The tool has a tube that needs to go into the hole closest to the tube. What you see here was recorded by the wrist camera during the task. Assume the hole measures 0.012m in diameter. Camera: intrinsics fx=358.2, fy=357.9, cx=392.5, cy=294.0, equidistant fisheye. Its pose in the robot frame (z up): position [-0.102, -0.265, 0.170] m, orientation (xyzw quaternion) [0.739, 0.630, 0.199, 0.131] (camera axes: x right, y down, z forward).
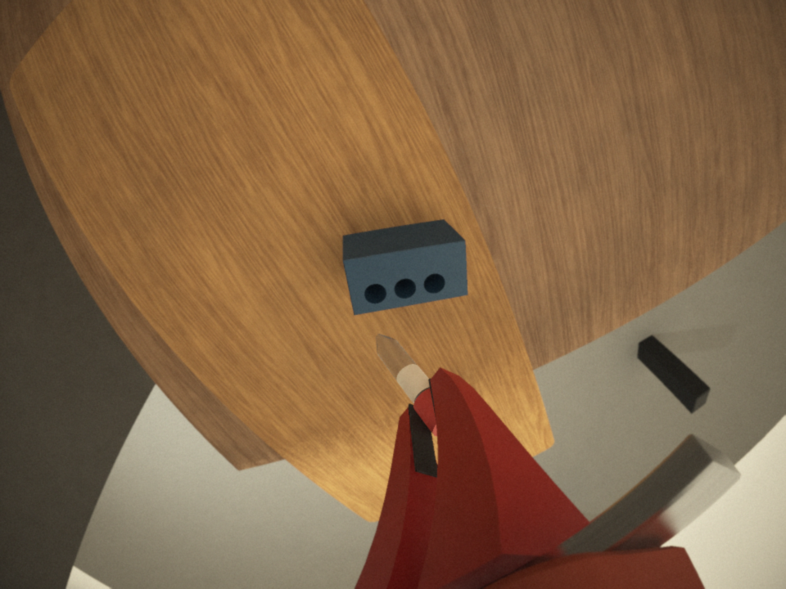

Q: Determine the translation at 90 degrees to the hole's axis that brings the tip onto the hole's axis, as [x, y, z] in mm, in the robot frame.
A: [1.4, 2.2, 0.0]
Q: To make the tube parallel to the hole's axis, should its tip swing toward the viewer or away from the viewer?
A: away
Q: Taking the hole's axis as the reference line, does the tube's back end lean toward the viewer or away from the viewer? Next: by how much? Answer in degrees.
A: 7.9° away
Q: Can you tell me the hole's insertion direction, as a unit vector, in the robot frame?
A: [0.00, 0.00, -1.00]
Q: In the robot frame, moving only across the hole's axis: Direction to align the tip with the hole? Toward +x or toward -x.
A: +x
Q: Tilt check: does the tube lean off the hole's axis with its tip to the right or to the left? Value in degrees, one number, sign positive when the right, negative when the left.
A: -19.1
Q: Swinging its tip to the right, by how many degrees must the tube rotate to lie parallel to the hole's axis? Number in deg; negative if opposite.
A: 19.1
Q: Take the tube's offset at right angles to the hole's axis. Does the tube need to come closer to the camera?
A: No.
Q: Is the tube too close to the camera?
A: Yes.
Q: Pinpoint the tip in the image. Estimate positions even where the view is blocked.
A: x=378, y=336
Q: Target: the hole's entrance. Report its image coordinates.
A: x=375, y=293
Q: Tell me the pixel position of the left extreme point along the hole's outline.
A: x=364, y=295
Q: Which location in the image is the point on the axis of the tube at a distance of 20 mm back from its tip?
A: x=400, y=364
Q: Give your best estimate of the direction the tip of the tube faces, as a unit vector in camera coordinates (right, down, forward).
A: [-0.46, -0.47, 0.75]
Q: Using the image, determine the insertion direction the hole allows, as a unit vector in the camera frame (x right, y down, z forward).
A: [-0.13, -0.44, 0.89]
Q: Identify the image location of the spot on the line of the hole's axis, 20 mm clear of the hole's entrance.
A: x=378, y=312
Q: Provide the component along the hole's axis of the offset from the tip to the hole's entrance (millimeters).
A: 43.1
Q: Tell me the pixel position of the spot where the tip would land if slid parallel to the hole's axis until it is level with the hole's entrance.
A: x=370, y=292
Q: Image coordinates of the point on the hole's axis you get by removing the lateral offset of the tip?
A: x=383, y=338
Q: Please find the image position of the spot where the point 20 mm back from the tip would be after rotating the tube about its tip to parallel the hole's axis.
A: x=383, y=364
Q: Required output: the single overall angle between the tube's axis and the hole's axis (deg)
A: 20.6
